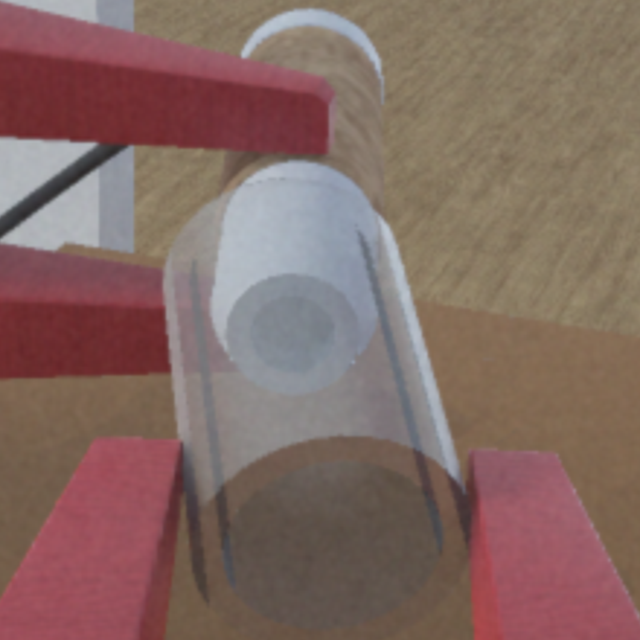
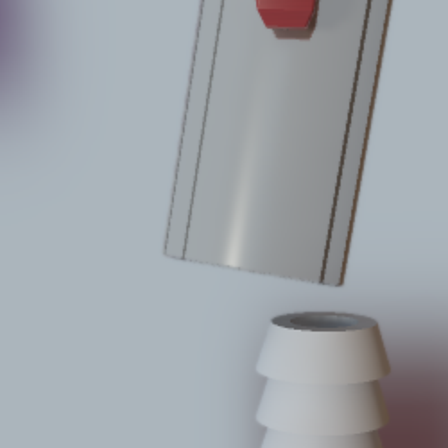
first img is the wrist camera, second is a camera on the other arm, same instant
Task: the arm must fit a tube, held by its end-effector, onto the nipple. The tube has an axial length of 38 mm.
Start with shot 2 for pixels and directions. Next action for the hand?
Tilt the tube's rear end 9° left and 8° toward the camera, pivoting on its leading end. Shift the tube 8.7 mm right and 0.7 mm away from the camera. Then guide it straight on.
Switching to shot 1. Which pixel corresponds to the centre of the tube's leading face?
[282, 279]
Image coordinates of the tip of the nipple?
[292, 334]
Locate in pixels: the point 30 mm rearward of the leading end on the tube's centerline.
[321, 485]
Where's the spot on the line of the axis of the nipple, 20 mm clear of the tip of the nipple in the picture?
[286, 434]
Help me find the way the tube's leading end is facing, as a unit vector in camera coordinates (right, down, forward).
[-0.13, -0.59, 0.80]
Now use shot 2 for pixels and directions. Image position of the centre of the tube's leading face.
[252, 271]
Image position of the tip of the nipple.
[324, 321]
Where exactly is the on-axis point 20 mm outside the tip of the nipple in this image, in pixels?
[327, 153]
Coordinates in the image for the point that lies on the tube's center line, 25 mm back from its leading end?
[287, 59]
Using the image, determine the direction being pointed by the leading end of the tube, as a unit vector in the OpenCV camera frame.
[-0.17, 0.97, 0.14]
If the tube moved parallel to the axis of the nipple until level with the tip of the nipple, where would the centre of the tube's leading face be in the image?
[252, 321]
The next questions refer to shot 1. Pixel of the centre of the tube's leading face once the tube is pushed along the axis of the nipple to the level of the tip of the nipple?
[284, 252]
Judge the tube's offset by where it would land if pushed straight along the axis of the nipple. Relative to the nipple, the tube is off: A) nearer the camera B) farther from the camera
A
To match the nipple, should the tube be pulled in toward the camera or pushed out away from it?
Pushed out
